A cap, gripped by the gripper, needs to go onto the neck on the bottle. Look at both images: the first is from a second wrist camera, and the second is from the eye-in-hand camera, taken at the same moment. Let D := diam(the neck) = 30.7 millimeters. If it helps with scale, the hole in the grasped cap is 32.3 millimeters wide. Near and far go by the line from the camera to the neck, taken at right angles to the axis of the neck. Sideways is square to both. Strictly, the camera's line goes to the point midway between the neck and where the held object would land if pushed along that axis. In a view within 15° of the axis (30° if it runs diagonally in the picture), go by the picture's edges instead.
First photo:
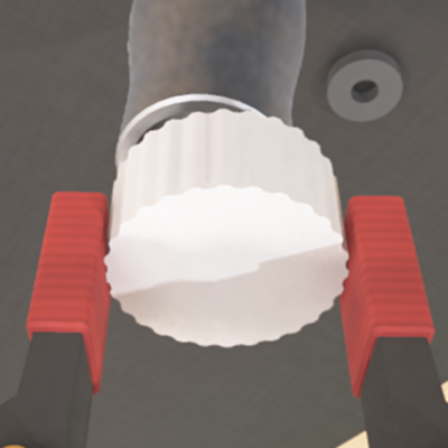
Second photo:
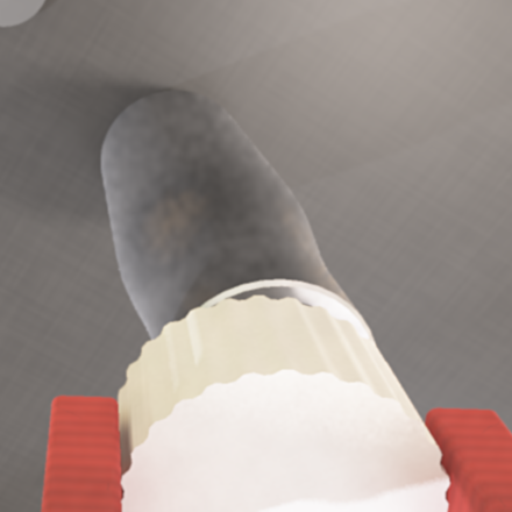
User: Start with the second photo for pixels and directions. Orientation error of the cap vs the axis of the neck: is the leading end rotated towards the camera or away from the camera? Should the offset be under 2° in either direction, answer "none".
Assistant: none

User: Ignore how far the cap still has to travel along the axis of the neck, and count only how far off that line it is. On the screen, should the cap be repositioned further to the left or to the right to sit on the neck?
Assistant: It should be repositioned further to the right.

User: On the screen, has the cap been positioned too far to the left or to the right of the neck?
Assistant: It has been positioned too far to the left.

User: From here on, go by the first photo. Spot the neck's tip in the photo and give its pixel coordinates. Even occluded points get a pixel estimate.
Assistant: [203, 170]

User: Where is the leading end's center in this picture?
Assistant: [224, 200]

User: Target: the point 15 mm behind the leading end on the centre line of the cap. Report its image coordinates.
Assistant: [225, 268]

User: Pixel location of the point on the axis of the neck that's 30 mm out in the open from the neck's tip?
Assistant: [189, 305]

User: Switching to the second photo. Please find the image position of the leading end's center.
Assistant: [254, 418]

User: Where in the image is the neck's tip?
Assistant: [270, 378]

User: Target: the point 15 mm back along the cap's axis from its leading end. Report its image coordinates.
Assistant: [278, 499]

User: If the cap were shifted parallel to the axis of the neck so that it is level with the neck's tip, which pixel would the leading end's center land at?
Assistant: [240, 382]

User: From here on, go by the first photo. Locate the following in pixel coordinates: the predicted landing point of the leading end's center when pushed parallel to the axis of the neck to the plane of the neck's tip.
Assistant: [227, 168]

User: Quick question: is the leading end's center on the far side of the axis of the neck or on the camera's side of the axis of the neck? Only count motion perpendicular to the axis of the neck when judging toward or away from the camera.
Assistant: camera's side

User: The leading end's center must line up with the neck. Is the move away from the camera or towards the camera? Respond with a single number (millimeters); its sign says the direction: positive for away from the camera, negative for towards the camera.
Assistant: 1
